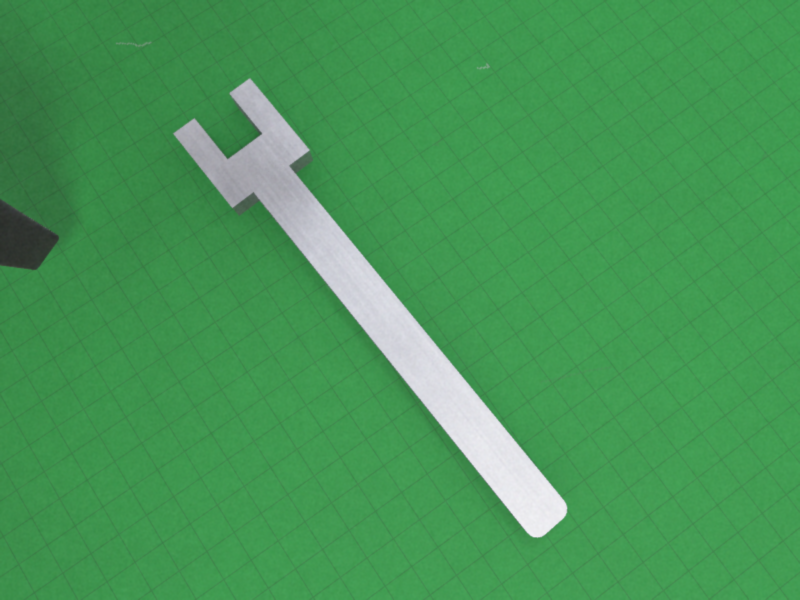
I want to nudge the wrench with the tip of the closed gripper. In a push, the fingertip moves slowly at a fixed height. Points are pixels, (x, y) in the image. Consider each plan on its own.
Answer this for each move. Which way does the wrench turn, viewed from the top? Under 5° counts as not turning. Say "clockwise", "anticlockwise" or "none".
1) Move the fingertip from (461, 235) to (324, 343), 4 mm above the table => clockwise
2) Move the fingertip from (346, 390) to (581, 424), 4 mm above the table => anticlockwise
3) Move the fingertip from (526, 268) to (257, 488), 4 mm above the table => clockwise
